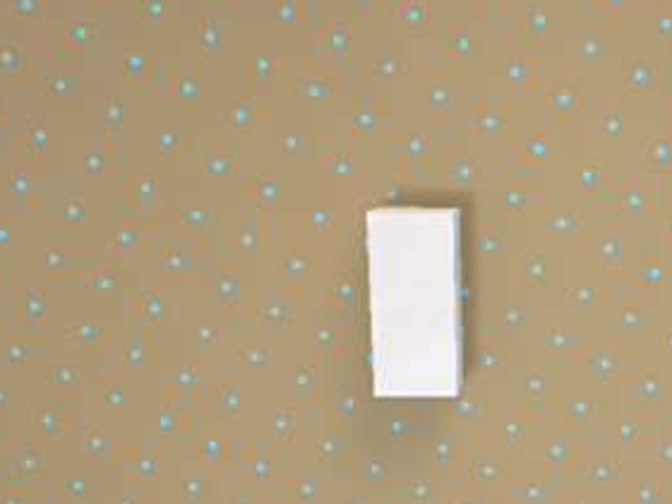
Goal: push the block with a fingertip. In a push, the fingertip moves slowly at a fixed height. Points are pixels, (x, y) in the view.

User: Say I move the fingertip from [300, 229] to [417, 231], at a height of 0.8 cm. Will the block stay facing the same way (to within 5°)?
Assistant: No.
